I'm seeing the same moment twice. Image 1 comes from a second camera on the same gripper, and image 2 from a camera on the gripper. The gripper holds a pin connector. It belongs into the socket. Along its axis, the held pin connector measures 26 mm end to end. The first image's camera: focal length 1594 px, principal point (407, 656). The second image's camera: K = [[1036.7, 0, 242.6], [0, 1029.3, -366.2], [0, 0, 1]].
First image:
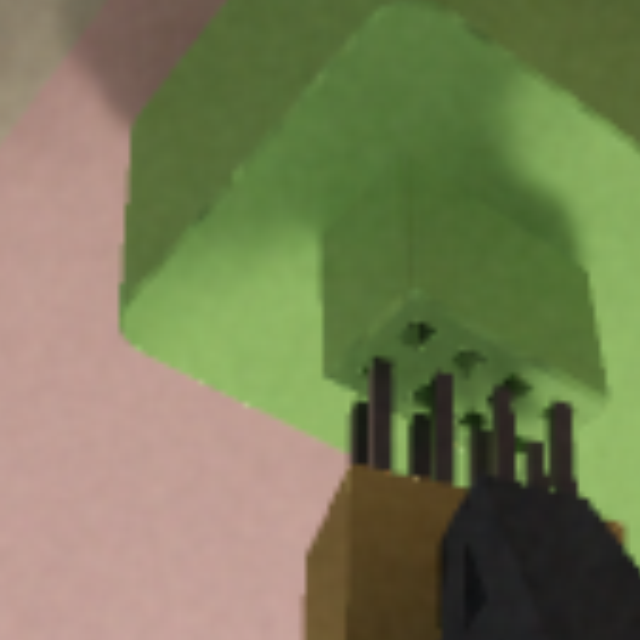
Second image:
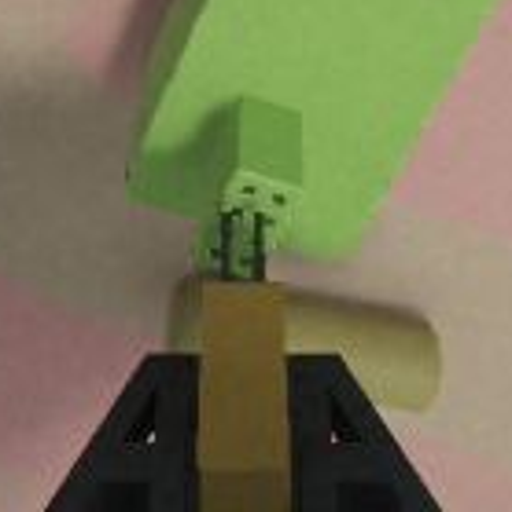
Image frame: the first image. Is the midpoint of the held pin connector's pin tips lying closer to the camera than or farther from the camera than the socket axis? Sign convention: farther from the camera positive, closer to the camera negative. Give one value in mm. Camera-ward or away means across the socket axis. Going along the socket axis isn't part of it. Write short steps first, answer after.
The first image: tip at (460, 407), socket at (469, 393)
The second image: tip at (242, 247), socket at (246, 228)
Let g be the gap along the axis, d the offset away from the first image's camera, and s the offset to the right in the first image
s ≈ -0.6 mm
In the first image it looks 0.7 mm out along the axis: 0.72 g + 0.69 d = 0.7
In the second image it looks 1.9 mm out along the axis: 0.77 g - 0.28 d - 0.58 s = 1.9
Solving: g = 1.7 mm, d = -0.8 mm
Answer: -0.8
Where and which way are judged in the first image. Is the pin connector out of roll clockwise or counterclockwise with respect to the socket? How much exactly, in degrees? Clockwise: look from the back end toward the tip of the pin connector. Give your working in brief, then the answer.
Across its tip, its midline runs from (362, 383) to (554, 429)
Matched to the socket, that would run from (379, 361) to (535, 449)
So it's rolled about 20° counterclockwise
Answer: 20° counterclockwise
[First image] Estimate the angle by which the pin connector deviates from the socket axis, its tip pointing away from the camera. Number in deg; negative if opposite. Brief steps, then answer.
Tip at (460, 407)
10 mm back along its center line: (463, 549)
If it were straight, that would be at (473, 546)
The difference has a component of 1.9 px farther from the camera
At about 11.75 px/mm, that's 1.9 / 11.75 = 0.2 mm
Its back end leans asin(0.2 / 10) = 1° that way, so its tip points closer to the camera
Answer: -1
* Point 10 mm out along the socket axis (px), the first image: (483, 529)
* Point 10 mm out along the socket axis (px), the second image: (243, 313)
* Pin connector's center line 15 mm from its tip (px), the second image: (242, 389)
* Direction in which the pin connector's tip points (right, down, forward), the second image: [0.00, -0.39, 0.92]
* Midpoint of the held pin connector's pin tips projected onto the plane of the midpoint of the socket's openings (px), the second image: (242, 234)
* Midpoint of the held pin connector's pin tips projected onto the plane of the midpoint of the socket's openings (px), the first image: (457, 385)
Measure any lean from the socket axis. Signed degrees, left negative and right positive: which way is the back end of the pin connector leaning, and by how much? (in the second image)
+2°
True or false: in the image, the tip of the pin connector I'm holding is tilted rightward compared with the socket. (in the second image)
False
